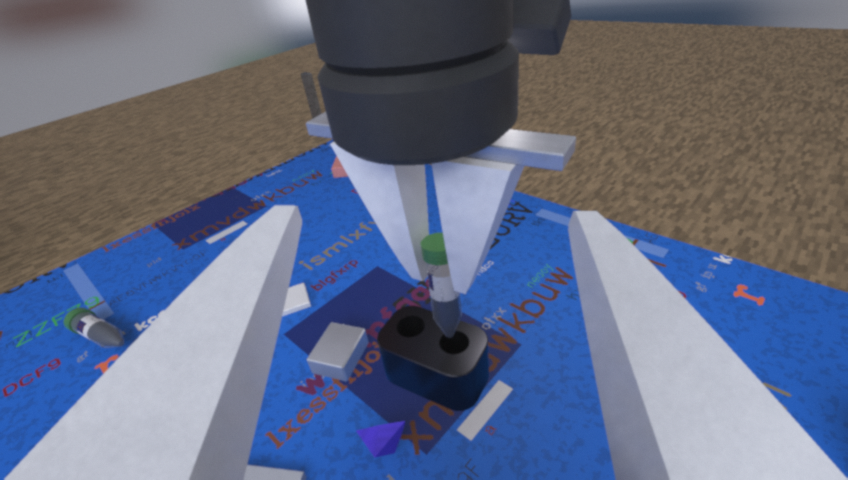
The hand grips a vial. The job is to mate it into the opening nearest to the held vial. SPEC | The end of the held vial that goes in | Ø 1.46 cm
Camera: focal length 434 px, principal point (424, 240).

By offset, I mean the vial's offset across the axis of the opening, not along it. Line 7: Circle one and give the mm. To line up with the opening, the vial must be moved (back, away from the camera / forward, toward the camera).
Back, away from the camera, 2 mm
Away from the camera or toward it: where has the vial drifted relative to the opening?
Toward it
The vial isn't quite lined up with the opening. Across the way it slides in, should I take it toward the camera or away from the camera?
away
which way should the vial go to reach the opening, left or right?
right
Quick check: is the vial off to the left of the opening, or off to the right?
It's off to the left.
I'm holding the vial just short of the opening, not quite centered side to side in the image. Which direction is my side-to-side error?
Leftward.
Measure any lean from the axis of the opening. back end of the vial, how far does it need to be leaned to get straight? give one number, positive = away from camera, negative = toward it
-6°
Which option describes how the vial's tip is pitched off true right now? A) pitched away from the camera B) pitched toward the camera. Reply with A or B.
B
